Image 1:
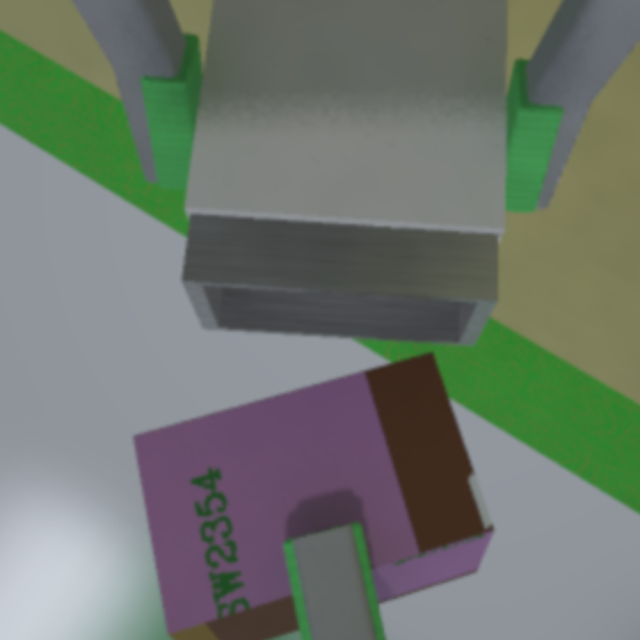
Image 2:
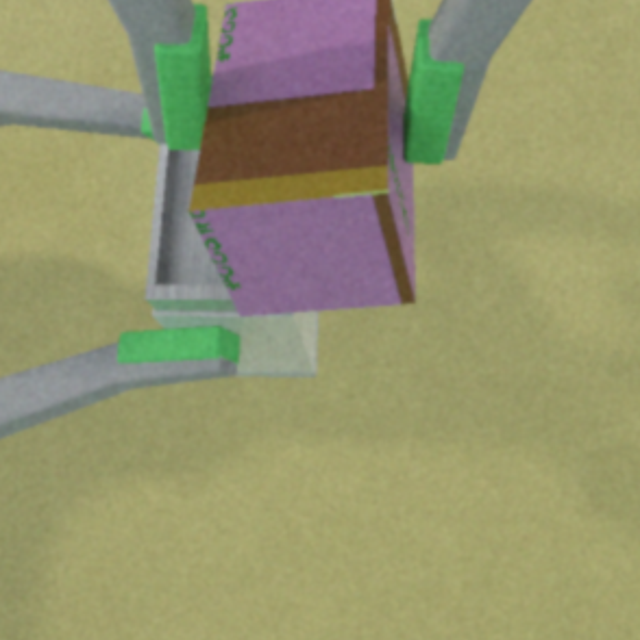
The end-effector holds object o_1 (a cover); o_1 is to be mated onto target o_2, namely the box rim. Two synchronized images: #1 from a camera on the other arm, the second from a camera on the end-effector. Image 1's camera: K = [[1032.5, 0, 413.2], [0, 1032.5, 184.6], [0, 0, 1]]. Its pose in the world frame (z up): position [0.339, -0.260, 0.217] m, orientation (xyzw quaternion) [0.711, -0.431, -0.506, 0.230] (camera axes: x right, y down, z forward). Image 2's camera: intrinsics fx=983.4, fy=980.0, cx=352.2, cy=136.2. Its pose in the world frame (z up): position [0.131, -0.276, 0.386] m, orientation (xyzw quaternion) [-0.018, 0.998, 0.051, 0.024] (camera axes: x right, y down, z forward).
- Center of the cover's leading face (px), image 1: (293, 423)
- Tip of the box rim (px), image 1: (340, 316)
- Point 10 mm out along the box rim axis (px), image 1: (335, 374)
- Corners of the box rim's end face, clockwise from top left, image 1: (181, 280), (498, 300), (474, 345), (202, 329)
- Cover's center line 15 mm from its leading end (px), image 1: (313, 501)
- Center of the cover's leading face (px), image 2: (333, 199)
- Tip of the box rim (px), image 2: (222, 188)
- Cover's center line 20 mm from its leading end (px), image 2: (312, 133)
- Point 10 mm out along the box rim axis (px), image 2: (215, 172)
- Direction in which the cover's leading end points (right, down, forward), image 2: [0.18, 0.67, 0.72]
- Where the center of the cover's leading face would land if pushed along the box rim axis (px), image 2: (336, 221)
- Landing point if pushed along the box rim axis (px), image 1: (299, 348)
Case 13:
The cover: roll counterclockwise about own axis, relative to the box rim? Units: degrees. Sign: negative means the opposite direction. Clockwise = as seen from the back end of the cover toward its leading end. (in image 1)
1
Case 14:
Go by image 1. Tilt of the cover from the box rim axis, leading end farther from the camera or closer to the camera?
Farther
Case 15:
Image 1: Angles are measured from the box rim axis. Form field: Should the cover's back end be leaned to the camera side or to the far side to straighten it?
The back end should be leaned 10° to the far side.
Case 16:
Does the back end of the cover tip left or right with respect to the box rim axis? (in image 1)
Right
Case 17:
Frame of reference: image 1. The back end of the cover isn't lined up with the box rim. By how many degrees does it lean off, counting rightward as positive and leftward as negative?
+19°
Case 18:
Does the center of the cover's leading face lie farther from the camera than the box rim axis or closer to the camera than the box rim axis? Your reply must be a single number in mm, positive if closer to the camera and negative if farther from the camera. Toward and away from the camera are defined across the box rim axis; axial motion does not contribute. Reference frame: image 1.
-25.3
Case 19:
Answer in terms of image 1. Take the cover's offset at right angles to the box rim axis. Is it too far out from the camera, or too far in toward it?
Too far out from the camera, 25.3 mm.
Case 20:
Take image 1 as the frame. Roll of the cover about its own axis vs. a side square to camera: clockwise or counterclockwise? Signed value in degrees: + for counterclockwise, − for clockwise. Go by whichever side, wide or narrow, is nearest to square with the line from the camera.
-1
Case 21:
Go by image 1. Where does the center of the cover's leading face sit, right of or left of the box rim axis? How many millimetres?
6.7 mm left
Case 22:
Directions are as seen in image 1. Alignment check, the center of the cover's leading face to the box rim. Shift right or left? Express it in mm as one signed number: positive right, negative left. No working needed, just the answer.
6.7
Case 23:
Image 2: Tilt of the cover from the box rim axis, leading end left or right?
Right
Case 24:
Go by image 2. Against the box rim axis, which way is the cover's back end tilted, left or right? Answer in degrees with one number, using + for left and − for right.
3
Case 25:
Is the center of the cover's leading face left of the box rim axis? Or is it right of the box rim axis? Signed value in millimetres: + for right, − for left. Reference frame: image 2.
21.6
